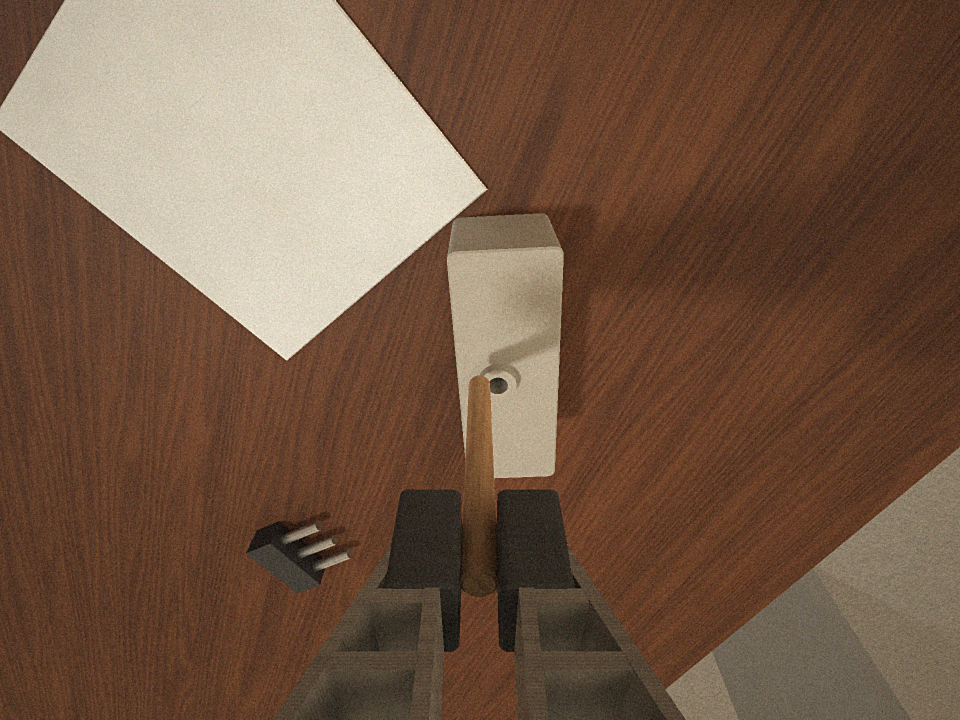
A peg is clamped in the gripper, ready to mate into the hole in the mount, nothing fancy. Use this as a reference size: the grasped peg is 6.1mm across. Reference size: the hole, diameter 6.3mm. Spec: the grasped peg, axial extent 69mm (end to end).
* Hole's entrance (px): [497, 386]
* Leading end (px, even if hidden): [479, 384]
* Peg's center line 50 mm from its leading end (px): [479, 502]
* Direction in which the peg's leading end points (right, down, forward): [0.00, -0.39, 0.92]
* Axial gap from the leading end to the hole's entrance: 8 mm
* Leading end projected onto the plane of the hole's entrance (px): [479, 367]
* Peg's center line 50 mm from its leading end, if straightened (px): [479, 531]
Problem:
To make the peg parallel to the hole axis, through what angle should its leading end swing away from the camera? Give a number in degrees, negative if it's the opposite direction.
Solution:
-9
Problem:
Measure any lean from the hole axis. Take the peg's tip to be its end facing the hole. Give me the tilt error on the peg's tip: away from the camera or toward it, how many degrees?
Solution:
Away from the camera, 9°
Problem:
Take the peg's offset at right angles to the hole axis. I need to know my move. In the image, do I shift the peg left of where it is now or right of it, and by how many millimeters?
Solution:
Right of it, 5 mm
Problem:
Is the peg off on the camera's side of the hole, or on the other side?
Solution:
the camera's side
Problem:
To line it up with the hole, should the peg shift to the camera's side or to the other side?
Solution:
the other side
